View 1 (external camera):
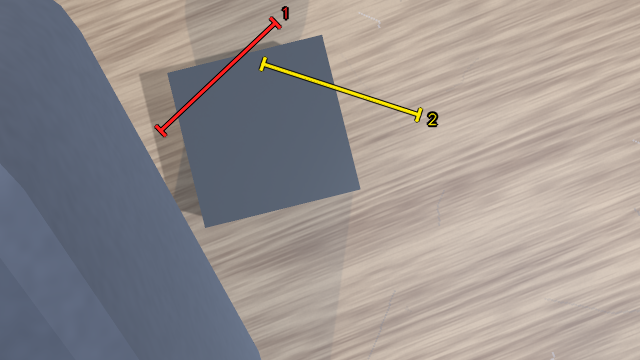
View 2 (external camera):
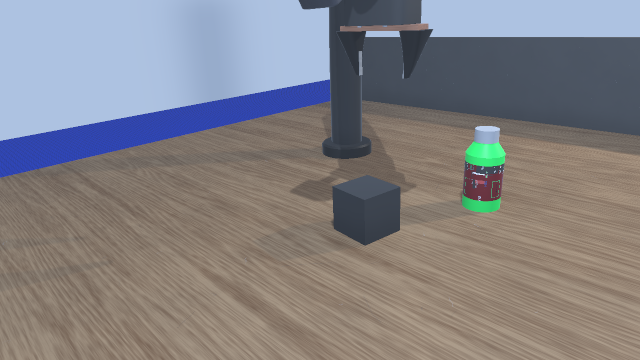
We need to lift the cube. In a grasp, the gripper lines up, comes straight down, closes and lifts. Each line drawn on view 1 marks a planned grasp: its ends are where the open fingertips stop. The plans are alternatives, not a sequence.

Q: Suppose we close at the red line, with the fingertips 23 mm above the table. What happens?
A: It slips out as the fingers close.

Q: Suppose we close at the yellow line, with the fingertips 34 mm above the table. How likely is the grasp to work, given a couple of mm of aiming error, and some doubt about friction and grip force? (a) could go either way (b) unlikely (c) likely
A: b
